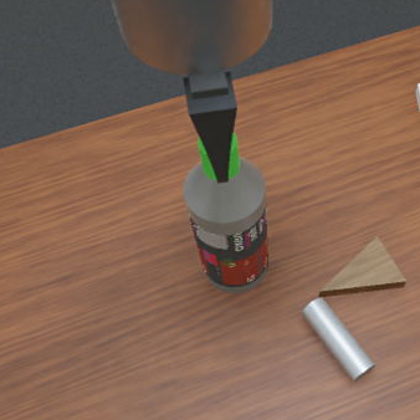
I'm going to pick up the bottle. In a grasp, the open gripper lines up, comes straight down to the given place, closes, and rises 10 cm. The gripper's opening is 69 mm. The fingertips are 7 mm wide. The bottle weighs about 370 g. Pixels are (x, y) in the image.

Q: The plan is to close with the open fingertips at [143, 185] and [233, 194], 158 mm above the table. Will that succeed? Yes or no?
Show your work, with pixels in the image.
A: Way in: clear.
The fingers overlap it by 3 mm from their tips.
They only catch its edge, so the first finger pushes it aside.
Answer: No
